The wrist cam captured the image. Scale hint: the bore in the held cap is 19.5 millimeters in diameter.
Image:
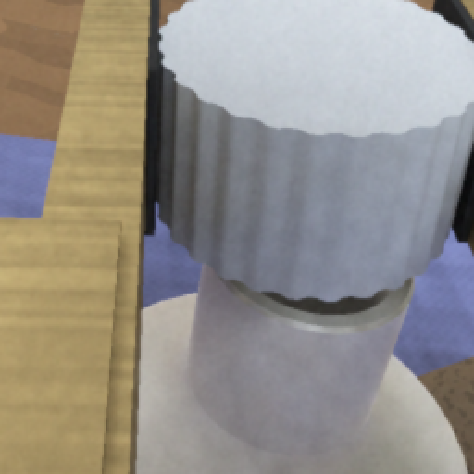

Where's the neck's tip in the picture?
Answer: (311, 251)
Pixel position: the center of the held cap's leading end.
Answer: (299, 195)
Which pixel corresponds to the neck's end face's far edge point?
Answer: (324, 192)
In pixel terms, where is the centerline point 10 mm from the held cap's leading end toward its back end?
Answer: (312, 94)
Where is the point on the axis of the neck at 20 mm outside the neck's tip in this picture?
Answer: (362, 55)
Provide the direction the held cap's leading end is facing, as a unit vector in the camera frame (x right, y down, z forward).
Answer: [-0.02, 0.86, 0.52]
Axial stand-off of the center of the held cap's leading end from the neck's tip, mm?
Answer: 6.3 mm
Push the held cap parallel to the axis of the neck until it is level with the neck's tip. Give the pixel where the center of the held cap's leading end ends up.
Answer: (285, 251)
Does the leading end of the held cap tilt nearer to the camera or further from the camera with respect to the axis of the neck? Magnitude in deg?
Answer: 1 degree further
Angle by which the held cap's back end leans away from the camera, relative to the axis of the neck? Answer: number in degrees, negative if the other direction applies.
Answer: -1
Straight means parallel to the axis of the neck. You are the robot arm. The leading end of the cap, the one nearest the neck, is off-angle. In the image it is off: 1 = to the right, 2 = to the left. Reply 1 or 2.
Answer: 1
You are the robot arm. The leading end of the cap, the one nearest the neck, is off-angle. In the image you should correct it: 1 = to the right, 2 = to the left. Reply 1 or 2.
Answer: 2
